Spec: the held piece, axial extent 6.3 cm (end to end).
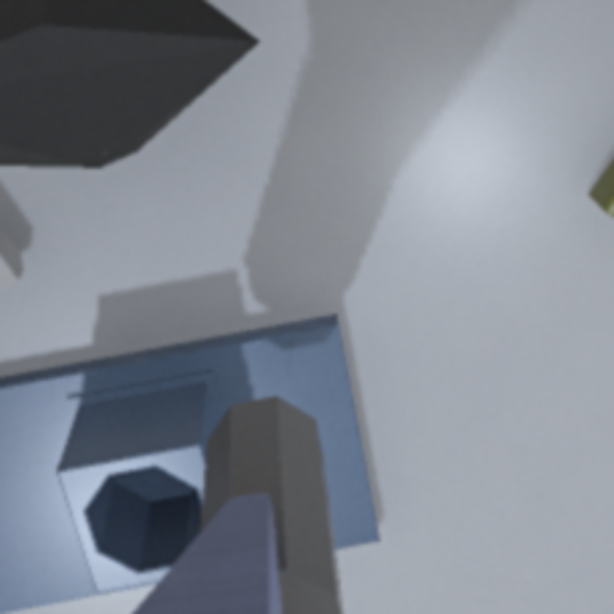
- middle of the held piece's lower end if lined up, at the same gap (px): (146, 523)
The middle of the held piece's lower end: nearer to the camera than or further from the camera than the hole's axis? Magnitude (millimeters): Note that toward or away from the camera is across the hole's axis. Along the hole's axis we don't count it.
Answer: nearer, 18.3 mm
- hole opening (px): (147, 520)
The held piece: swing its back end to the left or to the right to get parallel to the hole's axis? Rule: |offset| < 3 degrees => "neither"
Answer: neither
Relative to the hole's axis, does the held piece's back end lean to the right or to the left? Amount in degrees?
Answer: right, 0.4 degrees
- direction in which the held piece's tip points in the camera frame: [-0.10, -0.46, 0.88]
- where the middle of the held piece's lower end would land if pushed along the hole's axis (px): (265, 447)
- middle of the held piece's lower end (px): (266, 449)
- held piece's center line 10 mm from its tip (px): (266, 472)
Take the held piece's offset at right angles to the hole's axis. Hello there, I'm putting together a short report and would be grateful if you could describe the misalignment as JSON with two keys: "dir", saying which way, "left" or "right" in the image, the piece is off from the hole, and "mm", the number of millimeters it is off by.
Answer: {"dir": "right", "mm": 21.8}
